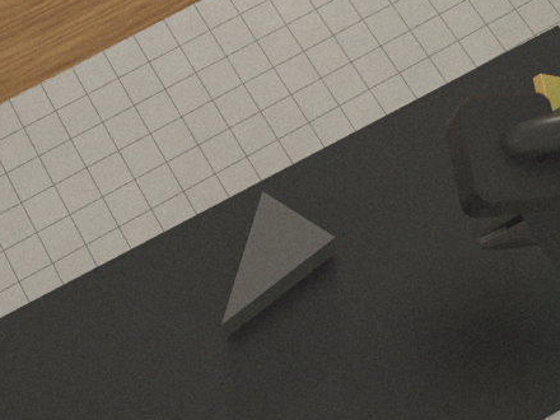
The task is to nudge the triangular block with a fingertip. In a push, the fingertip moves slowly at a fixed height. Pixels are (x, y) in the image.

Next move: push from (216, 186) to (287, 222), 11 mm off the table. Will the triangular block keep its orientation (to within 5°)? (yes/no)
no
